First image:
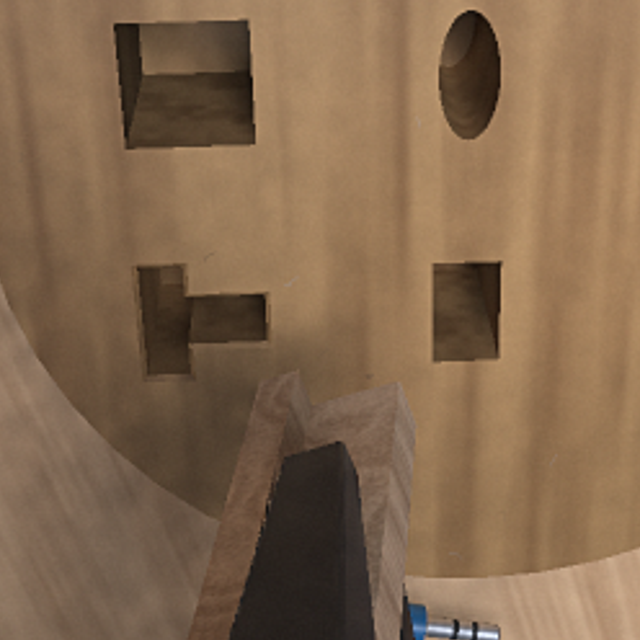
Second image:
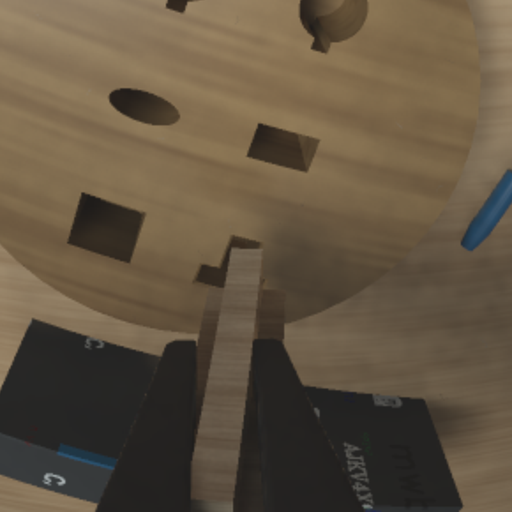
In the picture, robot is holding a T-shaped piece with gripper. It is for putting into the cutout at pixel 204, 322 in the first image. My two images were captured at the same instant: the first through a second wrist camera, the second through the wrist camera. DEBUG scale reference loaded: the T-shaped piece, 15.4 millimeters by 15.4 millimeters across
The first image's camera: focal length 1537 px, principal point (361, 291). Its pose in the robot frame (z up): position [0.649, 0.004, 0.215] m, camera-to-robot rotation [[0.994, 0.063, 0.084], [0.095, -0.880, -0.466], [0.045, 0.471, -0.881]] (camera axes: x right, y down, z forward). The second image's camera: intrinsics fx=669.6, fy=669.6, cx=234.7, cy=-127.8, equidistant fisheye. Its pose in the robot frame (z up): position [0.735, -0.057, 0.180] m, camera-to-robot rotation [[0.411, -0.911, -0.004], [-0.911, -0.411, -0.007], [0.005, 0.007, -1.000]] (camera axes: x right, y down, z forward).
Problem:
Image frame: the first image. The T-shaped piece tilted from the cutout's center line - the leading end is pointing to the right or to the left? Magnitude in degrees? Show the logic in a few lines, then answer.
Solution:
Leading end at (345, 420)
10 mm back along its center line: (337, 464)
If it were straight, that would be at (348, 469)
The difference has a component of 10.7 px to the left
At about 9.08 px/mm, that's 10.7 / 9.08 = 1.2 mm
Its tail end leans asin(1.2 / 10) = 7° that way, so its leading end points to the right
Answer: Right, 7°
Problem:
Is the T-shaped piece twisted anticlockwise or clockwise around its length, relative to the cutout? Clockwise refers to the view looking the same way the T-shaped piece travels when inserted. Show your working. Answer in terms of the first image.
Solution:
Across its leading end, its midline runs from (283, 437) to (408, 402)
Matched to the cutout, that would run from (279, 418) to (411, 421)
So it's rolled about 18° anticlockwise
Answer: Anticlockwise
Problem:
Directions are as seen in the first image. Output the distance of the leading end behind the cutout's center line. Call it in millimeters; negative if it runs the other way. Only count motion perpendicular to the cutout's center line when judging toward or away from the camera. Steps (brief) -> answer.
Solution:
The first image: leading end at (345, 420), cutout at (204, 322)
The second image: leading end at (247, 277), cutout at (236, 266)
Let g be the gap along the axis, d the offset away from the first image's camera, and s the offset to the right in the first image
s ≈ 17.7 mm
In the first image it looks 9.8 mm out along the axis: 0.49 g + 0.87 d - 0.08 s = 9.8
In the second image it looks 2.1 mm across the axis (right is positive): 0.93 d + 0.37 s = 2.1
Solving: g = 31.4 mm, d = -4.8 mm
Answer: -4.8
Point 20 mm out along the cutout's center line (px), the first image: (196, 401)
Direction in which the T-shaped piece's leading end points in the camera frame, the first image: [0.07, -0.41, 0.91]
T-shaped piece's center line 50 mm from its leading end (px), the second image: (217, 481)
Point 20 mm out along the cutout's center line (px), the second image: (237, 313)
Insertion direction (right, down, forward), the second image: [0.00, -0.01, 1.00]
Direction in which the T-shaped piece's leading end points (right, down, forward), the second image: [0.10, -0.09, 0.99]
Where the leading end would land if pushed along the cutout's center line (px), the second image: (244, 205)
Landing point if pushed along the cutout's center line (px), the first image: (336, 292)
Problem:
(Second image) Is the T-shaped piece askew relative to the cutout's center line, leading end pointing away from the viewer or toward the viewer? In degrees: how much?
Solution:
Toward, 5°
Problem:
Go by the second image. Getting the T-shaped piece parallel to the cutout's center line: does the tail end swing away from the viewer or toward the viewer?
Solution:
Toward
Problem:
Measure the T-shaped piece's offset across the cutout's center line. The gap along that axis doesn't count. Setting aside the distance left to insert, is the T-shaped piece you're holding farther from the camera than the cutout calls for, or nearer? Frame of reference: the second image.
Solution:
Nearer
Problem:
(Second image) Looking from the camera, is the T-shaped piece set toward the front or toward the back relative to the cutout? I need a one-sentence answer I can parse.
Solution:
It is set toward the front.
